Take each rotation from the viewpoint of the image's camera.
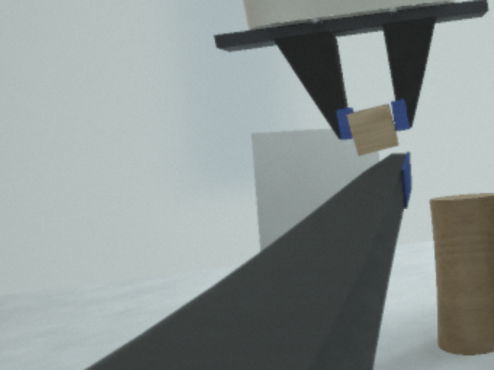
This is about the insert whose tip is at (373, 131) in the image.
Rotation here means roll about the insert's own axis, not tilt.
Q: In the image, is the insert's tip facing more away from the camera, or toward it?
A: Toward
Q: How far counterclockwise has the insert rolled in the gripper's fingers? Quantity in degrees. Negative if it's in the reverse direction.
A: 5
